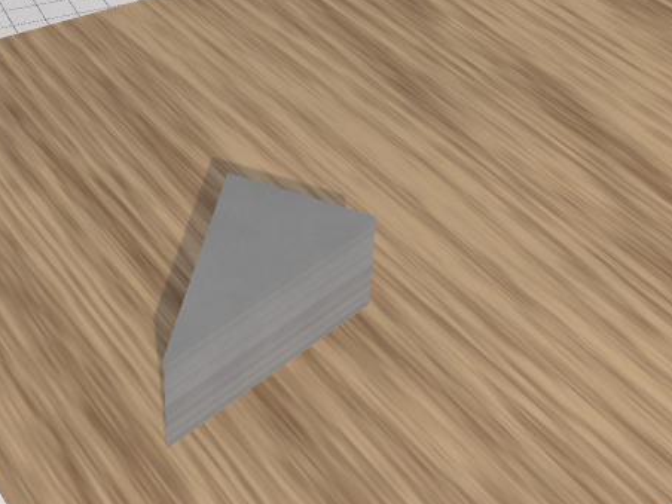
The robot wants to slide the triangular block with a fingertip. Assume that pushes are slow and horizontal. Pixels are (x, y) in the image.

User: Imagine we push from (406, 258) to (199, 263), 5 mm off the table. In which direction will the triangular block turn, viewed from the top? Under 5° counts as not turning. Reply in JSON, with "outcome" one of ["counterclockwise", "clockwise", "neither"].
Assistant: {"outcome": "counterclockwise"}
